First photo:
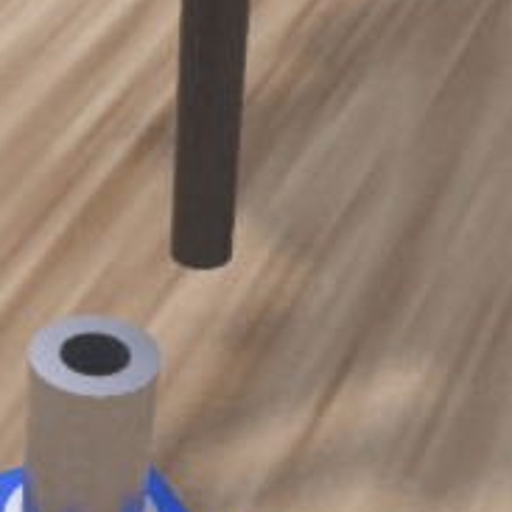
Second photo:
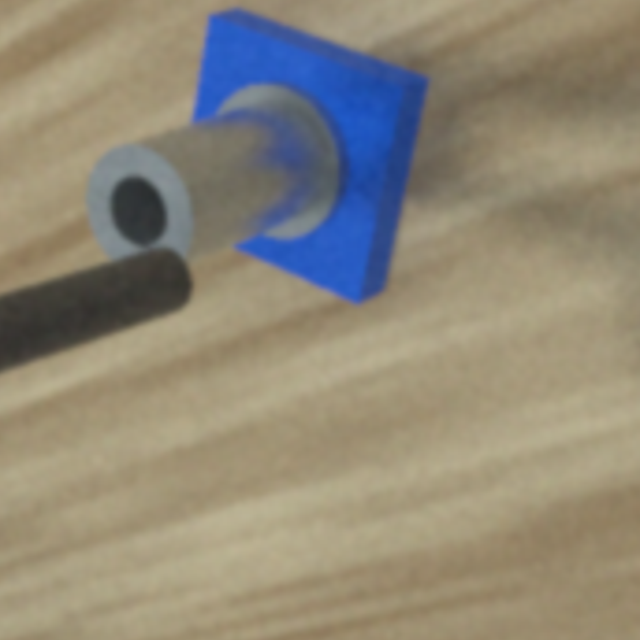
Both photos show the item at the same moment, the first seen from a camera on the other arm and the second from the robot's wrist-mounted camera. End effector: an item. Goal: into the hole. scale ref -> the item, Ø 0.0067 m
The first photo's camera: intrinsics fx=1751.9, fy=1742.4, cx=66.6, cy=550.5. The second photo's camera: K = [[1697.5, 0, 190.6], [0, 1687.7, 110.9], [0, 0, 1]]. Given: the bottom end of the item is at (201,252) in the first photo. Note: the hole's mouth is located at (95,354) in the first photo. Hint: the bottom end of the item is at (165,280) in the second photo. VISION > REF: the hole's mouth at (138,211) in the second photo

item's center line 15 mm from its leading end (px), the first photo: (208,126)
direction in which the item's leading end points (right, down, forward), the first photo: [0.00, 0.74, 0.67]
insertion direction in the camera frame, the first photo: [-0.05, 0.72, 0.69]
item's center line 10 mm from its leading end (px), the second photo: (96,302)
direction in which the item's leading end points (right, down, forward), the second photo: [0.63, -0.13, 0.77]
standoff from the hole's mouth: 10.3 mm
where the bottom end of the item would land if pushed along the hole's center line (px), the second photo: (228,253)
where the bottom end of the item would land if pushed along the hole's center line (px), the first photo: (191,329)
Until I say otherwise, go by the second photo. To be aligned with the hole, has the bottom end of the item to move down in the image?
no
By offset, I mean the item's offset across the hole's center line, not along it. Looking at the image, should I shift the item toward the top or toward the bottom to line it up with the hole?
Shift it toward the top of the image.
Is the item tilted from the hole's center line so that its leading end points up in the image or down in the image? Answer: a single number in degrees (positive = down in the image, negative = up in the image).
4
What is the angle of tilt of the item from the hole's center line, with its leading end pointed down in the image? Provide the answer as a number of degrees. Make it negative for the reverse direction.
4
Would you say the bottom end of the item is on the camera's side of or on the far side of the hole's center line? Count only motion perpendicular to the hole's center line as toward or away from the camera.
camera's side
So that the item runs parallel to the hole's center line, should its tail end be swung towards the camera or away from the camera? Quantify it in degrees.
0°
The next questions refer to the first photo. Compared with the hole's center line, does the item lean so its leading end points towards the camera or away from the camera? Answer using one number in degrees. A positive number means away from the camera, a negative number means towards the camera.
-1
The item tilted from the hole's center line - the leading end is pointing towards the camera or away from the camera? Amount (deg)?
1° towards
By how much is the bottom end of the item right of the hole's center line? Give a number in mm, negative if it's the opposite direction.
10.2
